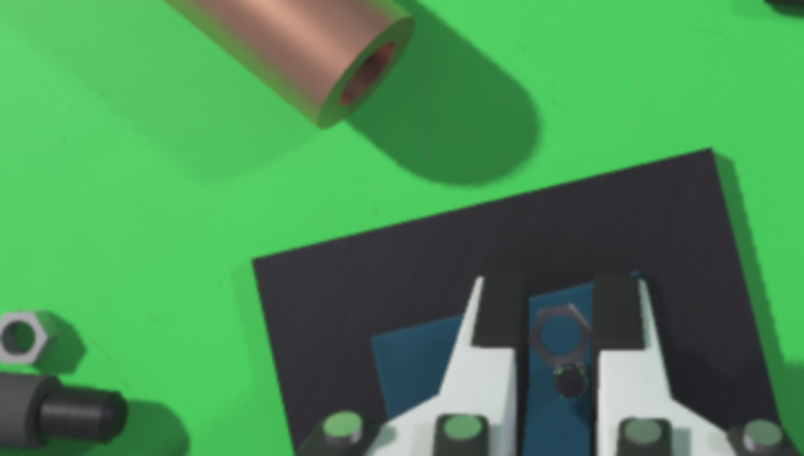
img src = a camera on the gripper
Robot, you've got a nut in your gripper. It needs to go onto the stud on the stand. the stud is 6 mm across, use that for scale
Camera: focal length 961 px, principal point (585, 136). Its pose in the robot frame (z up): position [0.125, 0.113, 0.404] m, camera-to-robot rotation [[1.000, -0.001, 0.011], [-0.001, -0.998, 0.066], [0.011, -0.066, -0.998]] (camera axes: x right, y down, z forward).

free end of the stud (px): (570, 383)
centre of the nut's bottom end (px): (560, 334)
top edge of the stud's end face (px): (570, 366)
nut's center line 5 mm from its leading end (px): (560, 335)
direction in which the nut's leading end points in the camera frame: [-0.01, 0.17, 0.99]
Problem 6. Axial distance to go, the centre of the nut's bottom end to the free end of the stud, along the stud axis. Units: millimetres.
Hard to tell when looking along the axis: roughly 0 to 15 mm. A look from the side would help.
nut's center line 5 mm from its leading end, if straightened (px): (560, 338)
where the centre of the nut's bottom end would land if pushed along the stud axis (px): (561, 329)
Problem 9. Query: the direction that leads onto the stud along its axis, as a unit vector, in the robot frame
[0.00, 0.00, -1.00]
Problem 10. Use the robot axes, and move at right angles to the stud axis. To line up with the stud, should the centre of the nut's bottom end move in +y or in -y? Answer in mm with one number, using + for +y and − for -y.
-10
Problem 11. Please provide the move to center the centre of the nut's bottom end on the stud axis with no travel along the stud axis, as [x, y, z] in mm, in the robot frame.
[1.7, -9.5, 0.0]
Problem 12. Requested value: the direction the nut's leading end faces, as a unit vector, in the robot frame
[0.00, -0.11, -0.99]
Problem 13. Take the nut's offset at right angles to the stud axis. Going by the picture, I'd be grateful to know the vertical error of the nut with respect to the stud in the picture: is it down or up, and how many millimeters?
Up, 10 mm
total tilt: 6°
